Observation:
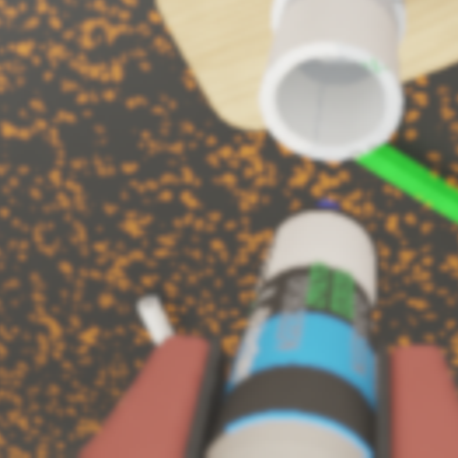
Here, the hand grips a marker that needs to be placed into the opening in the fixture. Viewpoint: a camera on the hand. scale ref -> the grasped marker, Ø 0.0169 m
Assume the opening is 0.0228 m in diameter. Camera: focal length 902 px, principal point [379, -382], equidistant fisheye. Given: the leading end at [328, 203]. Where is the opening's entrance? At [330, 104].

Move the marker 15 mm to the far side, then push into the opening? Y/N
No. That move goes the wrong way. Tilt the marker's back end 18° to the far side, pivoting on its leading end. Shift the marker 15 mm to the near side. Then guide it straight in.
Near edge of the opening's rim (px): [334, 56]
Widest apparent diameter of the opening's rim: 113 px
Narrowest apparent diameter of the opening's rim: 92 px
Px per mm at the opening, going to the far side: 4.1
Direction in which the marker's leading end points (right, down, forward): [-0.01, 0.31, 0.95]
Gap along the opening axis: 14 mm
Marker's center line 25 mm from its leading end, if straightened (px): [321, 284]
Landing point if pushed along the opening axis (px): [332, 163]
